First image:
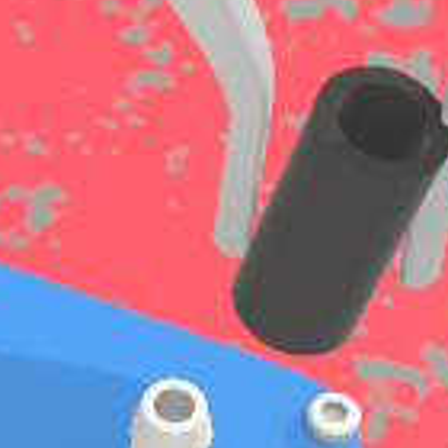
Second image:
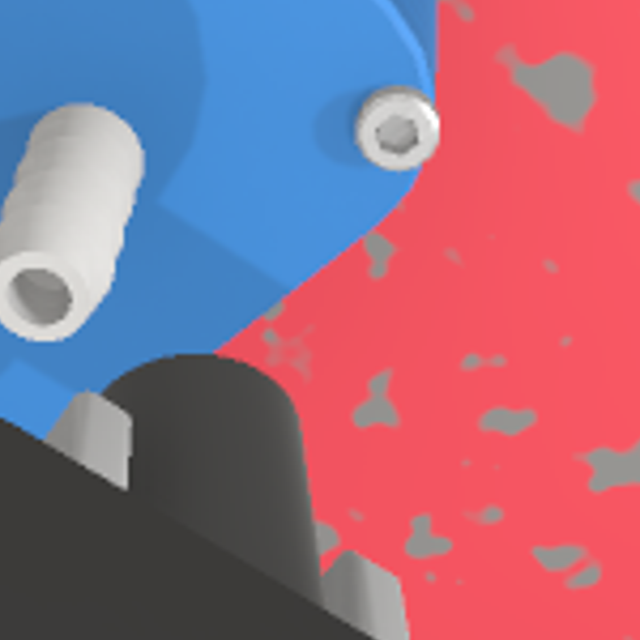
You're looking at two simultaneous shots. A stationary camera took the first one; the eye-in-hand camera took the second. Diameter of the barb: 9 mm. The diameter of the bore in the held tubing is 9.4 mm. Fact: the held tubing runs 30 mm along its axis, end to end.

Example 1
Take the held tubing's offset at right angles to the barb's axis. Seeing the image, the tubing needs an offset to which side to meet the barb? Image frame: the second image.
The left
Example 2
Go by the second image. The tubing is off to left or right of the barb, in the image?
Right
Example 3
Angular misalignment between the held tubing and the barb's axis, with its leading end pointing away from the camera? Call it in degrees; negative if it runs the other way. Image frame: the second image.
-3
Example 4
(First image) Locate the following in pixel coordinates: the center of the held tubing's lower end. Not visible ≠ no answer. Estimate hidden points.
[294, 302]
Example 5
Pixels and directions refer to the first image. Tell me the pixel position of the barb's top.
[174, 405]
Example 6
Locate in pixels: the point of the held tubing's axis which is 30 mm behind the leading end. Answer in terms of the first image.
[383, 124]
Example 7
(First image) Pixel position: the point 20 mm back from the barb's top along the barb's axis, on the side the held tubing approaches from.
[188, 292]
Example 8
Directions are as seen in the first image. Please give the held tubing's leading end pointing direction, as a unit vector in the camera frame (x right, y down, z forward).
[-0.22, 0.55, 0.81]
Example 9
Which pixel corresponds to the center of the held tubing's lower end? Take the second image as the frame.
[191, 439]
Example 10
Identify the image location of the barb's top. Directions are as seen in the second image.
[39, 297]
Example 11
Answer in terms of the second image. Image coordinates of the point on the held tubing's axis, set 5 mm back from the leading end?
[195, 491]
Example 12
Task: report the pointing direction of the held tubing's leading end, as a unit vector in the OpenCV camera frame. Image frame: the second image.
[-0.07, -0.70, 0.72]
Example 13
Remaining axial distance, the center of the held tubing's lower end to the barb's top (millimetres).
14.1 mm
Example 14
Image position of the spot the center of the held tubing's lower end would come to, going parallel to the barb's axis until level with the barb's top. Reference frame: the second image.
[214, 323]
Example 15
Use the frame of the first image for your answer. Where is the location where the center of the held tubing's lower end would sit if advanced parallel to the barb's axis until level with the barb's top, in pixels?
[280, 381]
